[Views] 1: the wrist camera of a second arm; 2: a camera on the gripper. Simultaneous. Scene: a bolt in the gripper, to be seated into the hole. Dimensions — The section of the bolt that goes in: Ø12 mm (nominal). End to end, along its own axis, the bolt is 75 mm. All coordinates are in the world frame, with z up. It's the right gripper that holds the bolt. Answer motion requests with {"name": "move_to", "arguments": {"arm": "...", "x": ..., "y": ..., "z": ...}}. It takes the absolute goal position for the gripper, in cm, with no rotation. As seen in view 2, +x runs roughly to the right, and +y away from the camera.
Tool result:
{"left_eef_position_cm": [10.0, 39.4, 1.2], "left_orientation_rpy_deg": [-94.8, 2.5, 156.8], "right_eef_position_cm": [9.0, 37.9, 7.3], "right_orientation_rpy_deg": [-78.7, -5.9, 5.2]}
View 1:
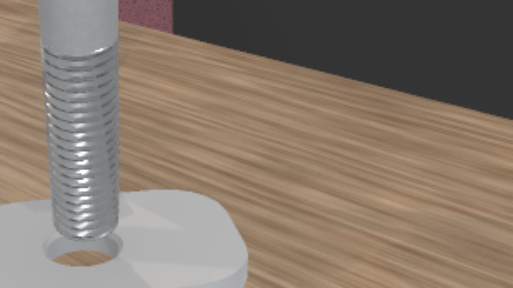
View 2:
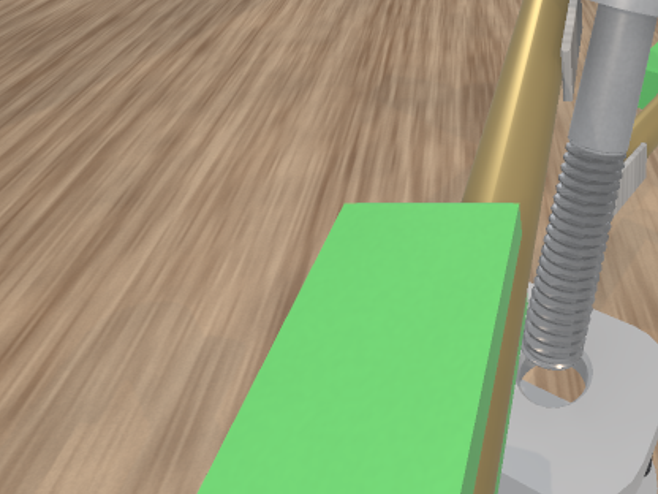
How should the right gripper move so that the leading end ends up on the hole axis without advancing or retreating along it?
{"name": "move_to", "arguments": {"arm": "right", "x": 9.1, "y": 37.9, "z": 7.3}}
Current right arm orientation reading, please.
[-78.7, -5.9, 5.2]
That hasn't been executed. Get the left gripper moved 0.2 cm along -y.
{"name": "move_to", "arguments": {"arm": "left", "x": 10.0, "y": 39.2, "z": 1.2}}
